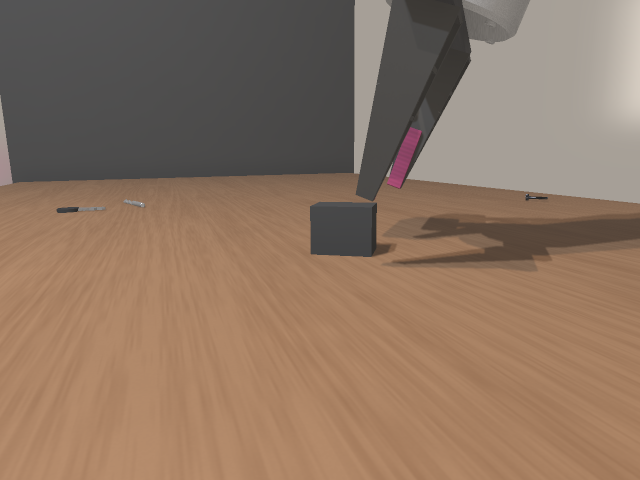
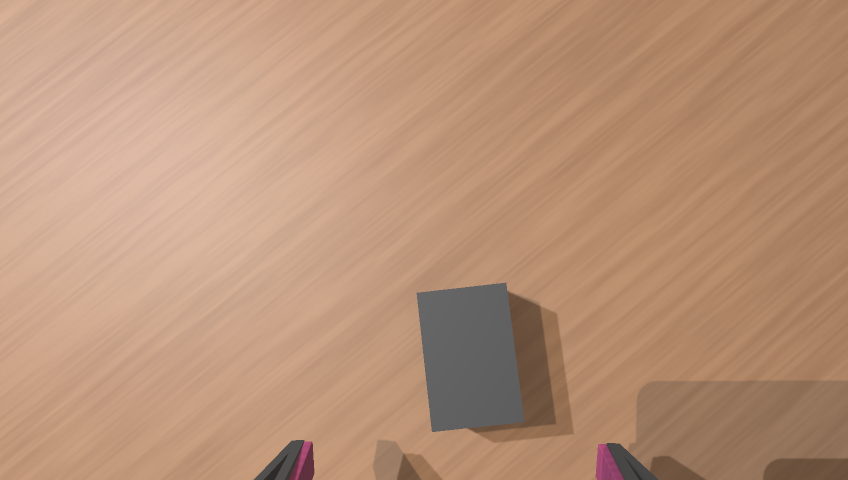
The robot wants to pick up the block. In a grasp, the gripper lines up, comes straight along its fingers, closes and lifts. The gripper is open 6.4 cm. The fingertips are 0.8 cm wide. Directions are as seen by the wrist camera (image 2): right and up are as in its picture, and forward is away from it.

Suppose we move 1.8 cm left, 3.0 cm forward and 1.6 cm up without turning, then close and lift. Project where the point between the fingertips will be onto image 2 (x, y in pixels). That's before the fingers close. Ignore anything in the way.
(383, 359)

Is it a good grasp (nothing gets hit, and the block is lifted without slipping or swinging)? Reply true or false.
false
